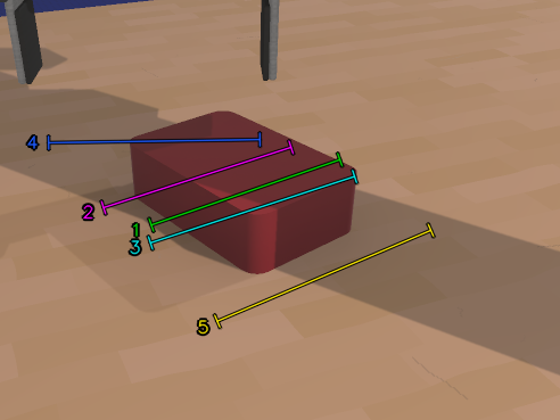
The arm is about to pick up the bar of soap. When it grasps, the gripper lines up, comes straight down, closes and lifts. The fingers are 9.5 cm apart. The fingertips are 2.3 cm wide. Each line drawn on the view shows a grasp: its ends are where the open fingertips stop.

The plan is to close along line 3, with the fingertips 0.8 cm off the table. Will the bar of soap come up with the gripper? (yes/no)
yes
